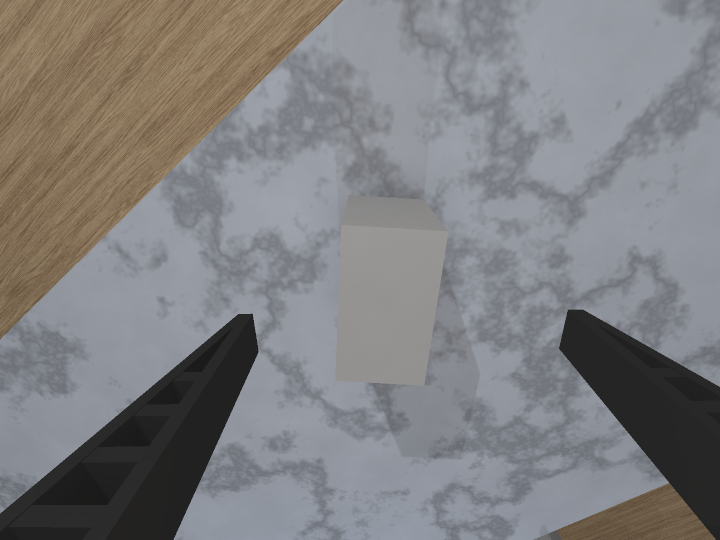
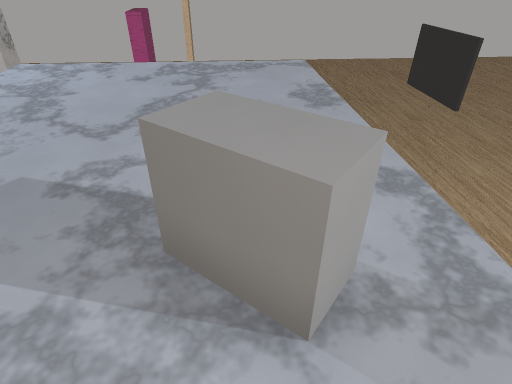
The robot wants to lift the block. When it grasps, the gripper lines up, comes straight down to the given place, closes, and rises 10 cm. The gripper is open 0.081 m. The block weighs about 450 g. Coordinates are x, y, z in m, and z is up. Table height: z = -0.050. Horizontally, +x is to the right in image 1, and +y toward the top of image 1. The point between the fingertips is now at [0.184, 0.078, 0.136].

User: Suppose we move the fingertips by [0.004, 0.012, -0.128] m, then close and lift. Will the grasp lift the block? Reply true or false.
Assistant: false
